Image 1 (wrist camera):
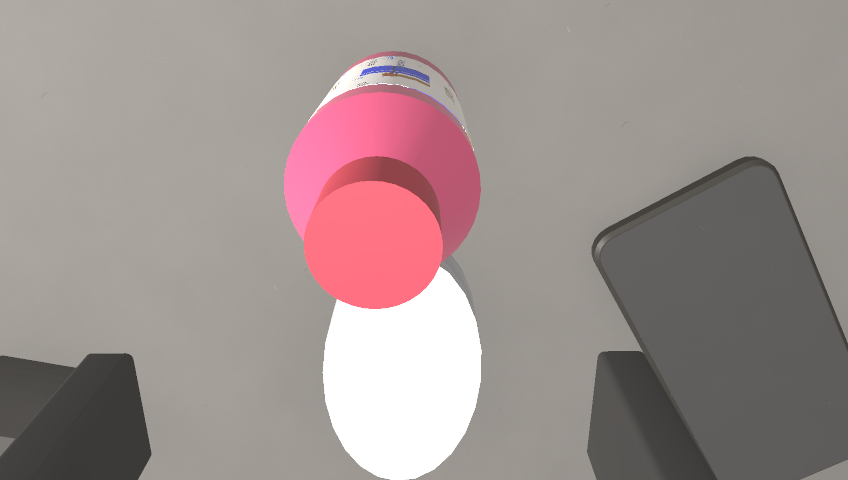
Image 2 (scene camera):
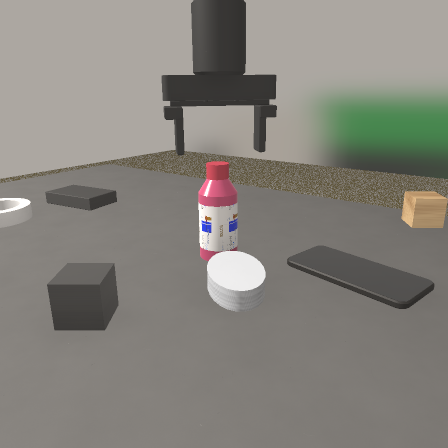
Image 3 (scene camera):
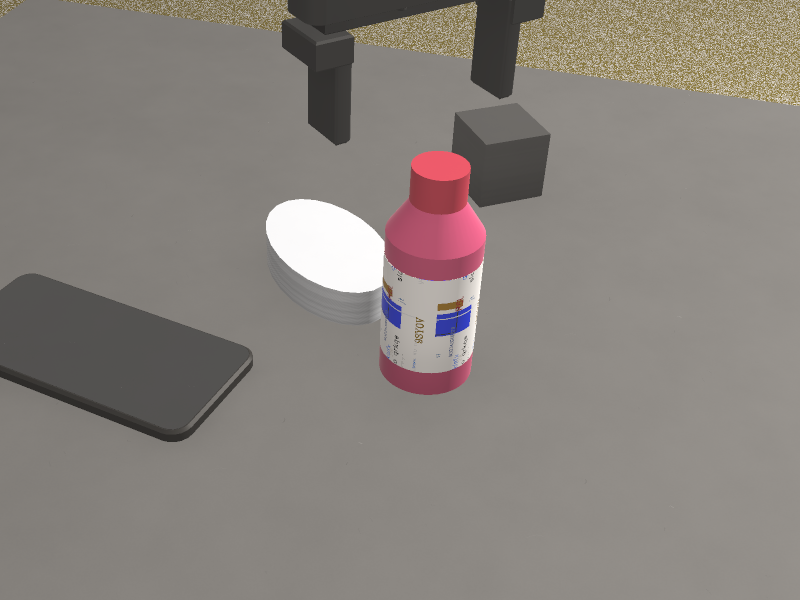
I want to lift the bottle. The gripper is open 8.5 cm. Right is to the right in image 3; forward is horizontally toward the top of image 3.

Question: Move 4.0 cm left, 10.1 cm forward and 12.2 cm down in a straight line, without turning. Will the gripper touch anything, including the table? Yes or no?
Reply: Yes
